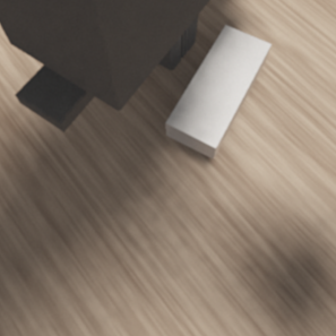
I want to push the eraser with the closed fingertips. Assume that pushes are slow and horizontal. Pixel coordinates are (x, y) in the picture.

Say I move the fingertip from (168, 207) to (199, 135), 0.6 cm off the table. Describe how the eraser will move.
It slides along with almost no turn.
